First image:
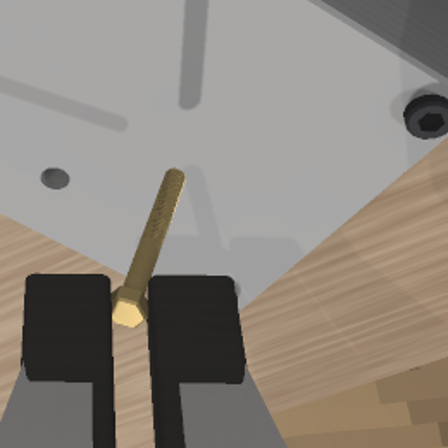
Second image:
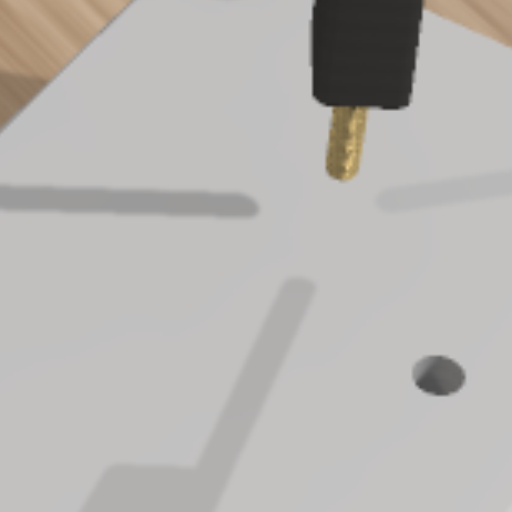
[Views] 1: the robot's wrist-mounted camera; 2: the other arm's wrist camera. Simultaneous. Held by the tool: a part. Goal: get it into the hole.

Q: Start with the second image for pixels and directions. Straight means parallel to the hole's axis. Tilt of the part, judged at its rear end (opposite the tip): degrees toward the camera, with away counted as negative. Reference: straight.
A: 13°

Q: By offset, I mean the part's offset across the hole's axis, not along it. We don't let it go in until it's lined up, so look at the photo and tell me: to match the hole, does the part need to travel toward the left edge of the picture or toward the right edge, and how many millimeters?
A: Toward the right edge, 11 mm

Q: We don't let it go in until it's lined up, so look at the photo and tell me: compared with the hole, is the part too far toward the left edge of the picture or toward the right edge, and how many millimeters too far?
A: Toward the left edge, 11 mm

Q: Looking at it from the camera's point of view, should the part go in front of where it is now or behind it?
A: front

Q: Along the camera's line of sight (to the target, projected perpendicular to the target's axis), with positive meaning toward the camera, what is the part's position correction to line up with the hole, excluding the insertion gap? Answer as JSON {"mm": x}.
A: {"mm": 16}

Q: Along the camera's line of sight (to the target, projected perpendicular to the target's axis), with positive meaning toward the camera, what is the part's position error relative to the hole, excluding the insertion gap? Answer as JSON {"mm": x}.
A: {"mm": -16}
